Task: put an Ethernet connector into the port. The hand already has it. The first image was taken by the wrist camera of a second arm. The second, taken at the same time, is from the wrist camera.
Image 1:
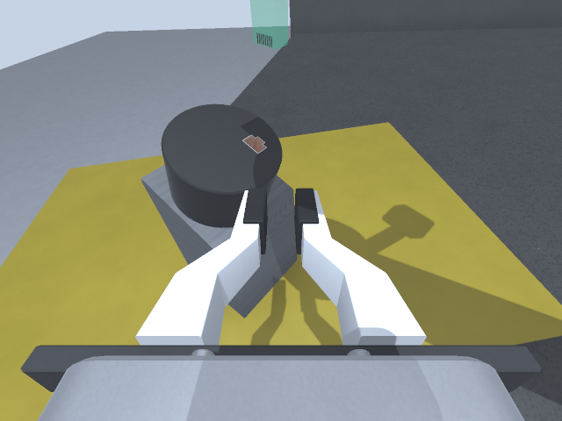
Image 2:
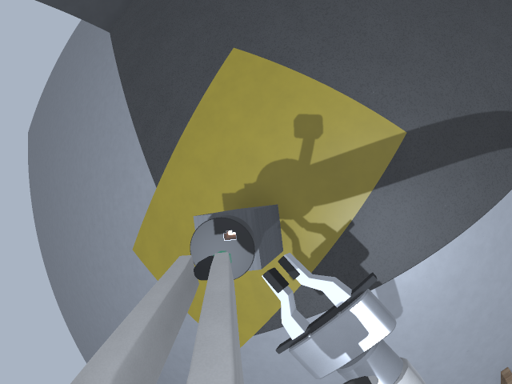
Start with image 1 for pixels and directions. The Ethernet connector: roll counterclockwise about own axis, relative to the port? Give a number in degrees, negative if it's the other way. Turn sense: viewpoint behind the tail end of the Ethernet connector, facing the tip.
0
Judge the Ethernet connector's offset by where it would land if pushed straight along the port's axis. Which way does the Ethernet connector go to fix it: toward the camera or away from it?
Away from the camera, 7.4 mm.
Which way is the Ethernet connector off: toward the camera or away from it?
Toward the camera, 7.4 mm.
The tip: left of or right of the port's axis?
Left
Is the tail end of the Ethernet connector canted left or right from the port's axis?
Left
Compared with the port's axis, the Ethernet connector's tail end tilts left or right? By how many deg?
Left, 15°
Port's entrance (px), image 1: [254, 144]
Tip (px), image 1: [270, 44]
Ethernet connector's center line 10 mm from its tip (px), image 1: [269, 12]
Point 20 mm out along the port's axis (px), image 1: [260, 117]
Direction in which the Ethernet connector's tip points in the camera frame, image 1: [0.02, 0.65, 0.76]
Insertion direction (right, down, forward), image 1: [-0.23, 0.49, 0.84]
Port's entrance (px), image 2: [229, 236]
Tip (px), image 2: [224, 257]
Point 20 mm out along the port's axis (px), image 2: [227, 239]
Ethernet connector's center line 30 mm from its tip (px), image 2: [204, 271]
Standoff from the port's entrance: 61.6 mm
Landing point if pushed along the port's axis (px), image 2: [233, 243]
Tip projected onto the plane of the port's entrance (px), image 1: [249, 152]
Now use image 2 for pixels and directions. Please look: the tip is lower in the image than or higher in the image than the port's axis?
Lower
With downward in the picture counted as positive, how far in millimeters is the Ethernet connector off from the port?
+6.8 mm
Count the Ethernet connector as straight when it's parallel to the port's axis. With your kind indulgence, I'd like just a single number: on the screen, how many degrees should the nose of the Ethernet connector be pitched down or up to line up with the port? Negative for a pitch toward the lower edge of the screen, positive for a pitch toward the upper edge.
-4°
